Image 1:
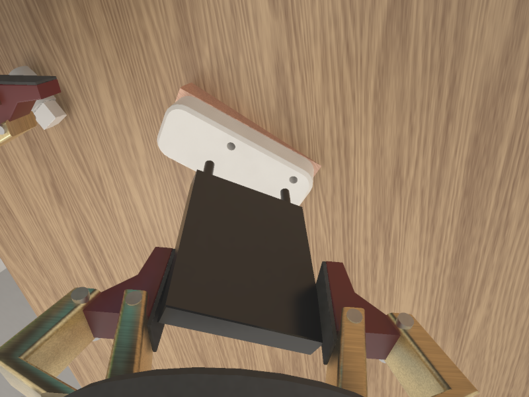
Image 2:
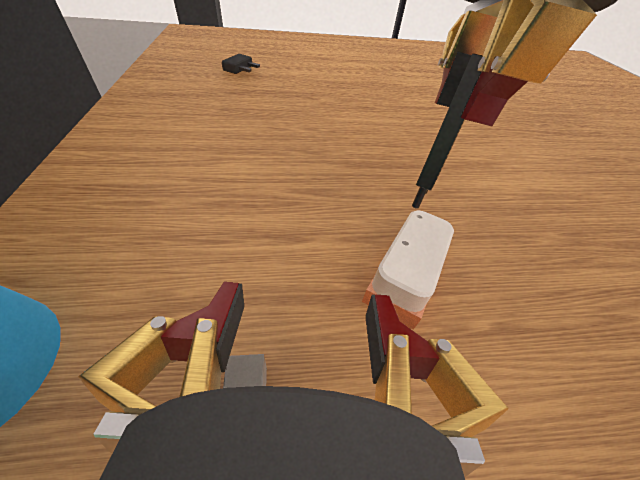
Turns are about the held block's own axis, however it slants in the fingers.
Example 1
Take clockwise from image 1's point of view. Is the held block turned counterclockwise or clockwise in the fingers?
Clockwise

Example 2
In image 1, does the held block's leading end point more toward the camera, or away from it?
Away

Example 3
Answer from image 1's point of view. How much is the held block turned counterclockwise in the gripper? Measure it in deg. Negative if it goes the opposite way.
-20.5

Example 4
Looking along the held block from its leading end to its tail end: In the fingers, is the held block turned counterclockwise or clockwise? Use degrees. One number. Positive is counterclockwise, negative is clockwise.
20.5
